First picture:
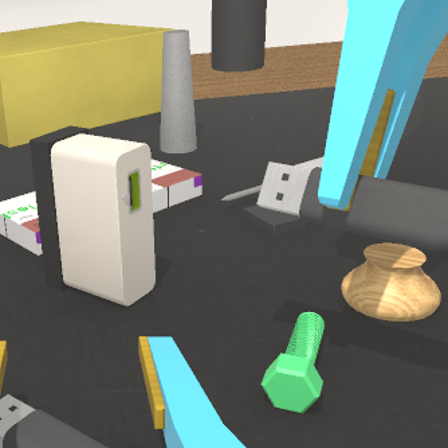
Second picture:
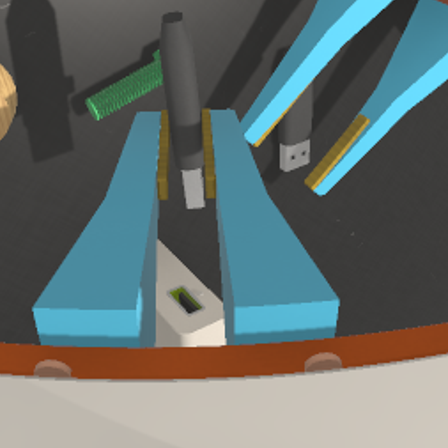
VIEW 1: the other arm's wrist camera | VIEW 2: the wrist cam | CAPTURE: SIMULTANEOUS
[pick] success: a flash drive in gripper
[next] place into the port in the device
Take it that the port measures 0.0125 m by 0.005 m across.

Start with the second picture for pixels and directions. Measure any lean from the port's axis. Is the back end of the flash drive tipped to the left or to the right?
left
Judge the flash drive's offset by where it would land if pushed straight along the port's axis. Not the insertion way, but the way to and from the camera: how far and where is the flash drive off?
9.0 mm too close to the camera
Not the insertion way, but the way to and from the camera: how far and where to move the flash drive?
9.0 mm farther from the camera
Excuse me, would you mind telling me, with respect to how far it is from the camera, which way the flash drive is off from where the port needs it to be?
Too near the camera
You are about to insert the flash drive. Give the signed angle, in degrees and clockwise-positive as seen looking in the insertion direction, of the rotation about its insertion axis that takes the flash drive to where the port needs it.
-30.5°
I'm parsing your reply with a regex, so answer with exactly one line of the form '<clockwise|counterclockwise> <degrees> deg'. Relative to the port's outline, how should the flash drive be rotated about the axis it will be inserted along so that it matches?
counterclockwise 30.5 deg
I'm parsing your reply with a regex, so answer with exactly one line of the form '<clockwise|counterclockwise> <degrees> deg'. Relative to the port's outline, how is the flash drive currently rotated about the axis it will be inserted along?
clockwise 30.5 deg
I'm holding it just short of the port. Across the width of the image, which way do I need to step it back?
To the left.
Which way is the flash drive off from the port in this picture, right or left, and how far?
Right, 5.0 mm
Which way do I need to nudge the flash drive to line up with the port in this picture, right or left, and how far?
Left, 5.0 mm
